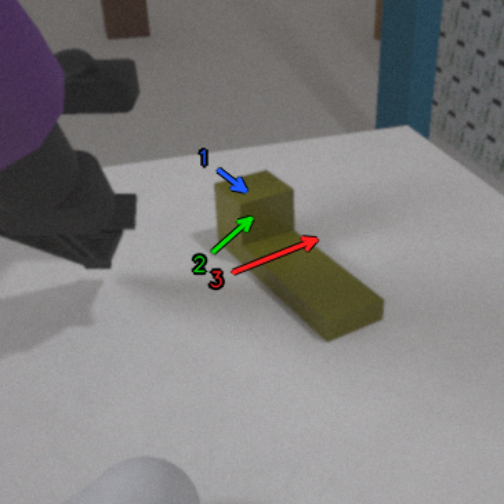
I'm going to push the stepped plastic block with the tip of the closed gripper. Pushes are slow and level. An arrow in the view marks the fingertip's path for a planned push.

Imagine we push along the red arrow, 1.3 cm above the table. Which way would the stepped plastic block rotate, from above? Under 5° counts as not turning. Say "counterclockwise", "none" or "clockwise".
counterclockwise
